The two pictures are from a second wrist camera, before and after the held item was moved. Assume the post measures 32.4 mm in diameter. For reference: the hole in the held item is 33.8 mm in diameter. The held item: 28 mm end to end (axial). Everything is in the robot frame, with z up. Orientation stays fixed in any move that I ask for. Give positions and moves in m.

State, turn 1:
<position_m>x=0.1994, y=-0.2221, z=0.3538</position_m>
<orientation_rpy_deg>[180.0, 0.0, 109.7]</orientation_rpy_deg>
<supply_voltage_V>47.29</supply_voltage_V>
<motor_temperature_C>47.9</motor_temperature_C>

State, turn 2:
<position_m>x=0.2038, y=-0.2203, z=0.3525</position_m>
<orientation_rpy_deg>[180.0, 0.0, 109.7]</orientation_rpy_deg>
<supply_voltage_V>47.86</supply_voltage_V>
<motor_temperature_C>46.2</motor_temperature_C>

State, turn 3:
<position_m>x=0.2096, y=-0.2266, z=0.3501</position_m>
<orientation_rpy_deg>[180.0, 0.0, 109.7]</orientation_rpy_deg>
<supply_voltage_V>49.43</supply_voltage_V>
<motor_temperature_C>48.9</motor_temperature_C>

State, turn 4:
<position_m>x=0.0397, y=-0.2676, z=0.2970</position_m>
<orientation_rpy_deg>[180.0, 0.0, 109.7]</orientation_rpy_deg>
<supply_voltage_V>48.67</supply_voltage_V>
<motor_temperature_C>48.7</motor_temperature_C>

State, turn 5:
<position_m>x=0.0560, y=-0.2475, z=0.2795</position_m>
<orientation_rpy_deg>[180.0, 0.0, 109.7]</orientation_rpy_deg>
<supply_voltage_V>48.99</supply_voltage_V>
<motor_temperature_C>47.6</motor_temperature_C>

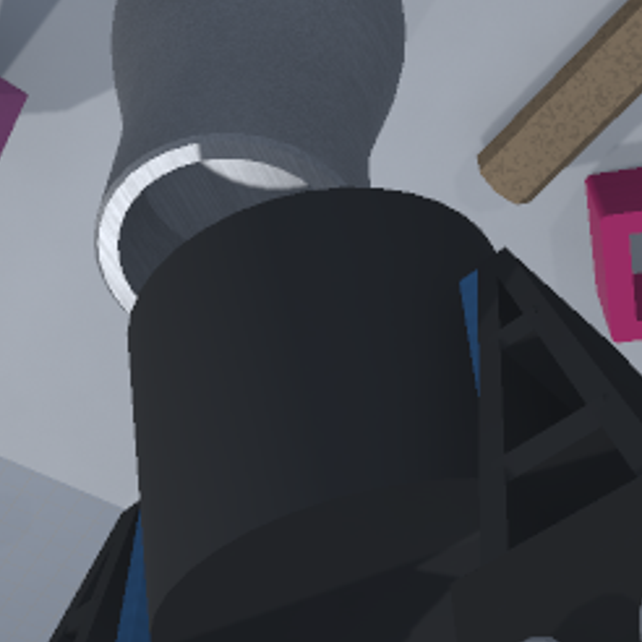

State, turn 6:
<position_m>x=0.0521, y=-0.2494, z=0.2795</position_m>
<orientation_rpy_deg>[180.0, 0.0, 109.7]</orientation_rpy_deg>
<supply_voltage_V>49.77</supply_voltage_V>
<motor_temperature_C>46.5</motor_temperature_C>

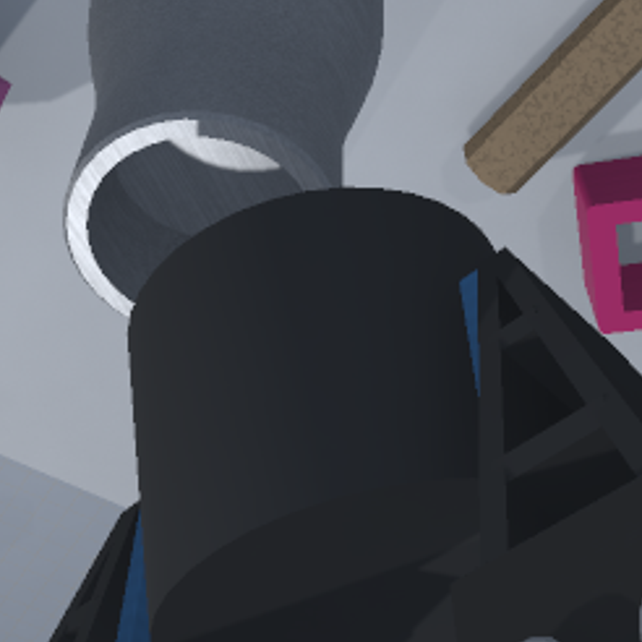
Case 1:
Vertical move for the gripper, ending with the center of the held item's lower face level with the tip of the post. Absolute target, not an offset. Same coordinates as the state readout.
x=0.0521, y=-0.2494, z=0.2637

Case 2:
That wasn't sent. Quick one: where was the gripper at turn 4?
x=0.0397, y=-0.2676, z=0.2970
